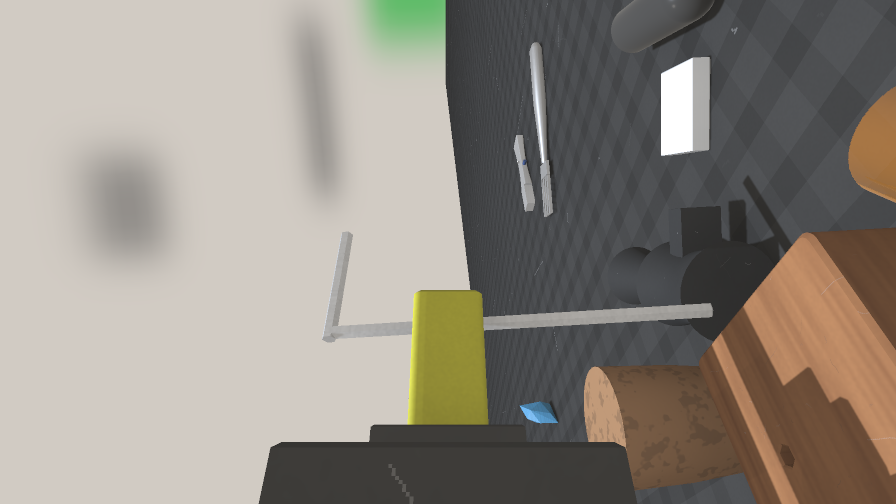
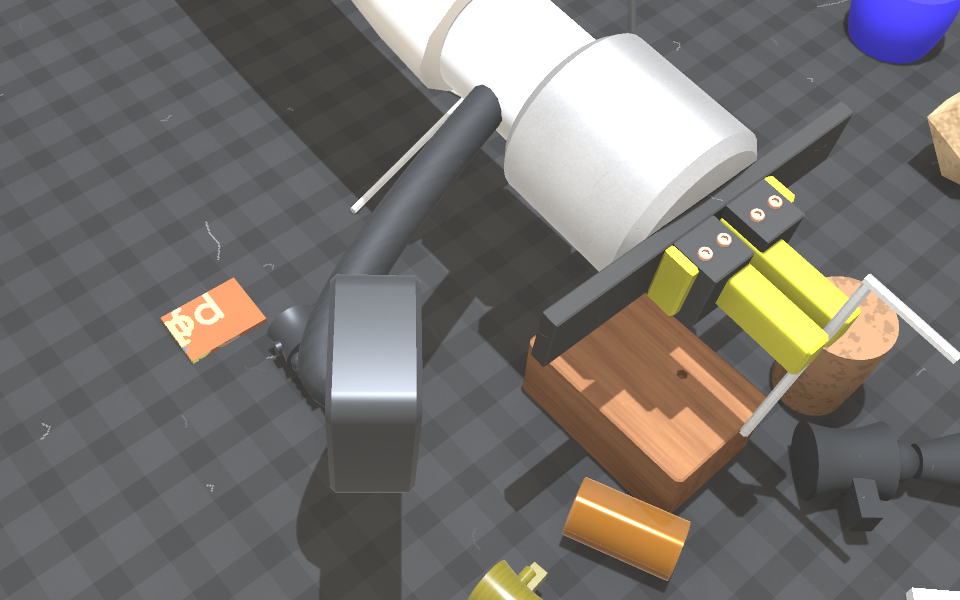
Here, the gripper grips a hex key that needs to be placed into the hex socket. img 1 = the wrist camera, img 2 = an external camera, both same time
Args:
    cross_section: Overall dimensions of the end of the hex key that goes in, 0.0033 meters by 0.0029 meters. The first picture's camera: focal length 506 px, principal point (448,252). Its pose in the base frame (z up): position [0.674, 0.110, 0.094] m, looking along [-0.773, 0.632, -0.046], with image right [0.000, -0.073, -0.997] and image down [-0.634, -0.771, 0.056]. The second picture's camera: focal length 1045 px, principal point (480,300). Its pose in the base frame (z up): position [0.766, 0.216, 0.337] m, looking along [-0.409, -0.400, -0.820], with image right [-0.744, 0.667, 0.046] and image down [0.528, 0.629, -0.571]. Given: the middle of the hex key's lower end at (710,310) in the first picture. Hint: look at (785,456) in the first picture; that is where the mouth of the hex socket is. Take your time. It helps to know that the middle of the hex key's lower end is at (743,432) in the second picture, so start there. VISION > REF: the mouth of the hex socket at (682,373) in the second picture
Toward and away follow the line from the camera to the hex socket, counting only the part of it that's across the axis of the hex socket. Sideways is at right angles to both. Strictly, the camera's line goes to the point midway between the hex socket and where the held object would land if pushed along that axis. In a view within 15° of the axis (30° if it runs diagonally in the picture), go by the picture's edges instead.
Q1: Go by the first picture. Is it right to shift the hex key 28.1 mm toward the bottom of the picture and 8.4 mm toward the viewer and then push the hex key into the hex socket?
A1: Not yet. Swing the hex key's rear end 9° toward the viewer, pivoting on its tip. Then make that move, and guide it straight in.
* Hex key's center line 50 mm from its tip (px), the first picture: (474,324)
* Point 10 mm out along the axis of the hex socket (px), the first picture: (731,460)
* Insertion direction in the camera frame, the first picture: [1.00, -0.06, 0.05]
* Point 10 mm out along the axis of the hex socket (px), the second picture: (688,358)
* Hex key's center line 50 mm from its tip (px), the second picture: (813,350)
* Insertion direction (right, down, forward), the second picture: [-0.05, 0.57, 0.82]
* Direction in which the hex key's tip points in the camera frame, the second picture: [-0.21, 0.58, 0.79]
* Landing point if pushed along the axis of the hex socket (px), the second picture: (741,437)
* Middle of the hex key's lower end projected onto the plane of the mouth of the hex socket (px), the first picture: (725,309)
